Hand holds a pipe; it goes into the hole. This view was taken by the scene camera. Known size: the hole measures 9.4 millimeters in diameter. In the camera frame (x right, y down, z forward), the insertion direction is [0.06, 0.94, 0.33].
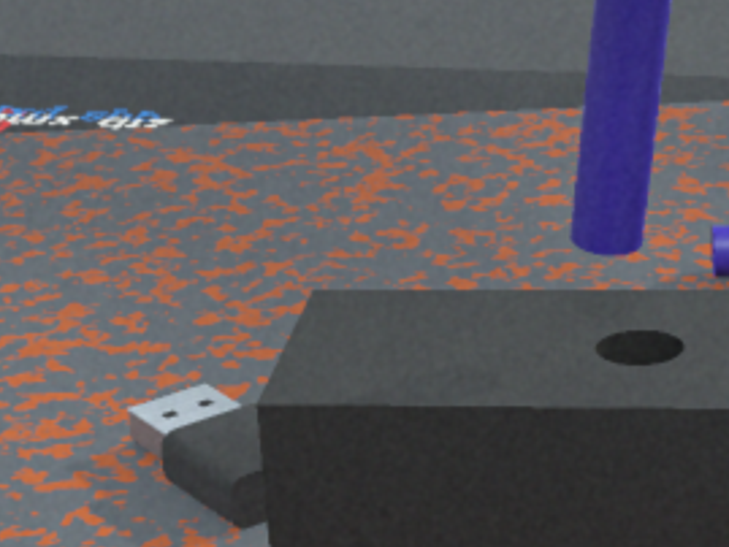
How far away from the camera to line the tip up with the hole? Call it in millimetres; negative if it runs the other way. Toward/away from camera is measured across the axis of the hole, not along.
-2.9
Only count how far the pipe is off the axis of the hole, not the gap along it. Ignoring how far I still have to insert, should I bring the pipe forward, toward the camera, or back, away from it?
I should bring it forward.
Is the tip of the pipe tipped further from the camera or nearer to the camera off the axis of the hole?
Further
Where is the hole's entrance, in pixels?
(639, 347)
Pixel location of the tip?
(606, 239)
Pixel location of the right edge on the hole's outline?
(684, 346)
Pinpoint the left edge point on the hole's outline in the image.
(595, 348)
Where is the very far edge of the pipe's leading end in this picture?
(606, 222)
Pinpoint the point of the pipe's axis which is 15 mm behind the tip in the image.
(620, 110)
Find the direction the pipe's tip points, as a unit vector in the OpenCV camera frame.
[-0.06, 0.90, 0.44]
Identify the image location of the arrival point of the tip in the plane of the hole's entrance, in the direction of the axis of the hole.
(609, 337)
